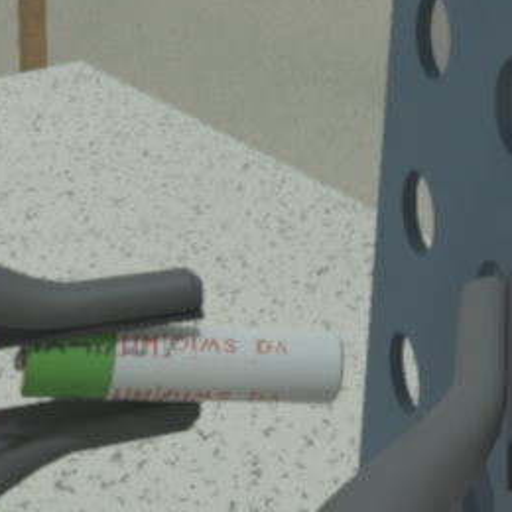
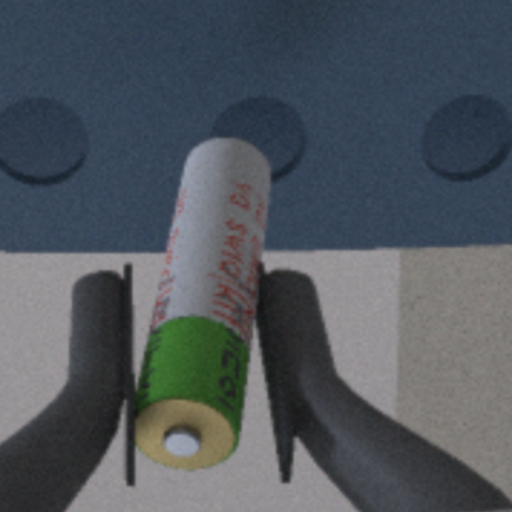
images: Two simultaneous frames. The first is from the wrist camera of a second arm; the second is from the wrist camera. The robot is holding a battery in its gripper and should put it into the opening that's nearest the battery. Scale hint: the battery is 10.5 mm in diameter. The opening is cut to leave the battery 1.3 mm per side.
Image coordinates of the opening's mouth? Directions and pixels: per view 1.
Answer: (403, 373)
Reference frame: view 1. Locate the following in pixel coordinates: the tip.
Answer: (334, 368)
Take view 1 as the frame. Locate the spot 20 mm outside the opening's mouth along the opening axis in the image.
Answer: (280, 395)
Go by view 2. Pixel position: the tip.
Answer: (228, 171)
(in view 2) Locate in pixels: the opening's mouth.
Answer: (257, 141)
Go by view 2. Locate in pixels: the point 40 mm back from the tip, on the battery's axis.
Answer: (188, 405)
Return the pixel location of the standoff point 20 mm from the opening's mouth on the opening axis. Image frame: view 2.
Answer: (275, 220)
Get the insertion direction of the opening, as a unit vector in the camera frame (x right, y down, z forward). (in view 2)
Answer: [0.00, -0.37, 0.93]
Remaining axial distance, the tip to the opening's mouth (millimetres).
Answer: 12.4 mm
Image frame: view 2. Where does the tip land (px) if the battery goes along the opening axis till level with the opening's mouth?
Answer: (220, 125)
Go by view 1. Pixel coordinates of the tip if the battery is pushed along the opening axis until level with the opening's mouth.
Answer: (411, 354)
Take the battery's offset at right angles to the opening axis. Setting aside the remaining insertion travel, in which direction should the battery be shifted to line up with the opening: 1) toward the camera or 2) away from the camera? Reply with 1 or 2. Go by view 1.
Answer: 2
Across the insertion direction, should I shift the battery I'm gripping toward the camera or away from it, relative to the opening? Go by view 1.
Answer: I should shift it away from the camera.
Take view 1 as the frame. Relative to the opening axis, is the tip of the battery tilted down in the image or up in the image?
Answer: Down
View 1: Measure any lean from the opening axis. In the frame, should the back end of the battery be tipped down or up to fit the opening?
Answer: down
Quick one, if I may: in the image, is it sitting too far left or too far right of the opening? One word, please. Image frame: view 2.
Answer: left
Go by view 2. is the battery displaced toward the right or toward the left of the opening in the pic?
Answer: toward the left
